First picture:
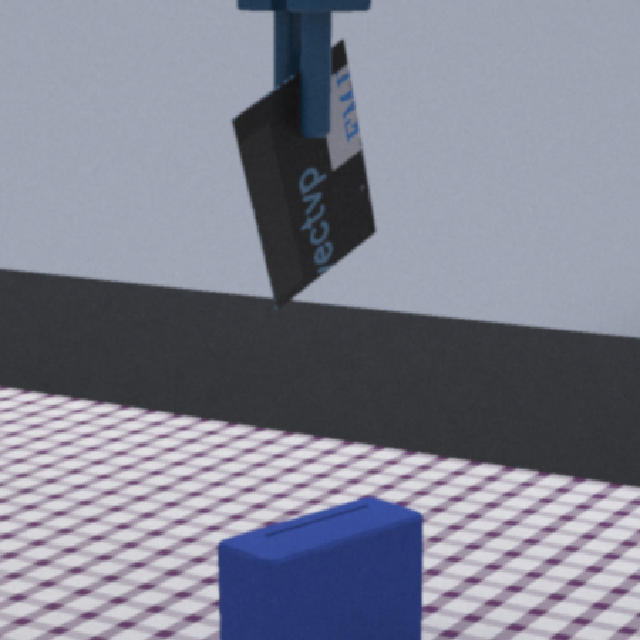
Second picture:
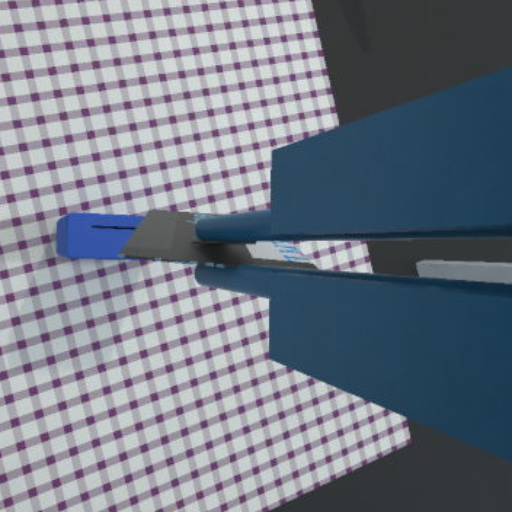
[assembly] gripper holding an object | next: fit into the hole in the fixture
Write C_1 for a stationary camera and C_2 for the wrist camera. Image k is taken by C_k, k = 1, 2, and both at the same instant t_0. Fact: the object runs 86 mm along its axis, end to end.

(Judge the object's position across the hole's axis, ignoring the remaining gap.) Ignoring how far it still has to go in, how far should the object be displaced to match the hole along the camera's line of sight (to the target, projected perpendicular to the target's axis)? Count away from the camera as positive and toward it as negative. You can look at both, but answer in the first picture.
-8 mm

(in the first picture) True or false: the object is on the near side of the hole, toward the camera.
False

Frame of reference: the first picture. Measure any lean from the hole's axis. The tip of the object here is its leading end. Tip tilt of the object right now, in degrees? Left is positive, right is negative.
-9°

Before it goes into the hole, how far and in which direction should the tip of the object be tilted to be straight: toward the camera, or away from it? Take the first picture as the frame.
30° toward the camera

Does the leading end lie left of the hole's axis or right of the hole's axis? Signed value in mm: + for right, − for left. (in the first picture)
+4

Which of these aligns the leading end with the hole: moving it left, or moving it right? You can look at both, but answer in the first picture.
left
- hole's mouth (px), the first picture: (318, 520)
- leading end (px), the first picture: (327, 270)
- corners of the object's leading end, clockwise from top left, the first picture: (278, 307), (372, 233), (374, 234), (280, 308)
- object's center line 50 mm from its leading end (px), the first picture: (305, 163)
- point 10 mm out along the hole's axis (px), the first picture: (317, 496)
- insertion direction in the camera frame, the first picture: [0.02, 0.94, 0.34]
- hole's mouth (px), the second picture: (127, 228)
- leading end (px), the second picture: (204, 213)
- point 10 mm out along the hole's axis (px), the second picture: (131, 227)
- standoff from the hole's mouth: 98 mm
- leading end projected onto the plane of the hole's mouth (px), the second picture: (137, 224)
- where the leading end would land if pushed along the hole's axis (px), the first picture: (328, 514)
